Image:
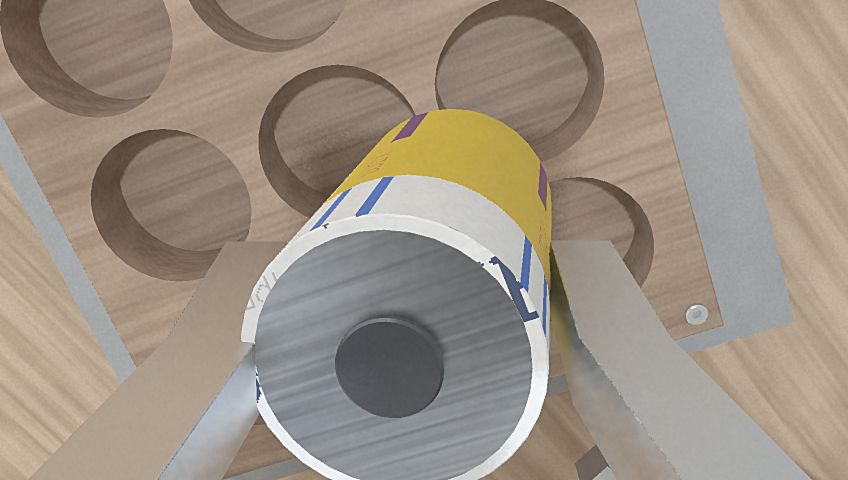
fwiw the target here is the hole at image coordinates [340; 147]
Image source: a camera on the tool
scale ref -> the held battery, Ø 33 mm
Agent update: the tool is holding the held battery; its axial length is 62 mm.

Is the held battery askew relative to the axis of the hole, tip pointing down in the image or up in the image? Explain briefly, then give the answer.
Tip at (453, 205)
50 mm back along its center line: (407, 322)
If it were straight, that would be at (462, 339)
The difference has a component of 14.4 px up in the image
At about 7.7 px/mm, that's 14.4 / 7.7 = 1.9 mm
Its back end leans asin(1.9 / 50) = 2° that way, so its tip points down in the image
Final answer: down
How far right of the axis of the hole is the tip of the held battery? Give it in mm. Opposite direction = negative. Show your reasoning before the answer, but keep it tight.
Tip at (453, 205), hole at (340, 147)
Gap along the axis ≈ 43.1 mm
Pushed straight in, it lands at (449, 142)
Its miss has a component of 108.7 px right
Scale that way ≈ 4.64 px/mm
Offset = 108.7 / 4.64 = 23.4 mm
Final answer: 23.4
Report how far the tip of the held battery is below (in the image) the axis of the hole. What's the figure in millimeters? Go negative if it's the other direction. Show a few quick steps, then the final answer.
Tip at (453, 205), hole at (340, 147)
Gap along the axis ≈ 43.1 mm
Pushed straight in, it lands at (449, 142)
Its miss has a component of 5.5 px up in the image
Scale that way ≈ 4.52 px/mm
Offset = 5.5 / 4.52 = 1.2 mm
Final answer: -1.2
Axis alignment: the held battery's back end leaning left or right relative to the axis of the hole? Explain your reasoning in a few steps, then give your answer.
Tip at (453, 205)
50 mm back along its center line: (407, 322)
If it were straight, that would be at (462, 339)
The difference has a component of 55.1 px left
At about 8.55 px/mm, that's 55.1 / 8.55 = 6.4 mm
Its back end leans asin(6.4 / 50) = 7° that way, so its tip points right
Final answer: left
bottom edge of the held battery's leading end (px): (451, 295)
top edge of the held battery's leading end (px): (454, 108)
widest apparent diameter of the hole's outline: 166 px
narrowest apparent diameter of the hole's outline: 158 px
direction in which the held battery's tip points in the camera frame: [0.14, -0.31, 0.94]
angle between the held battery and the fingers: 12°
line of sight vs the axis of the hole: 16°
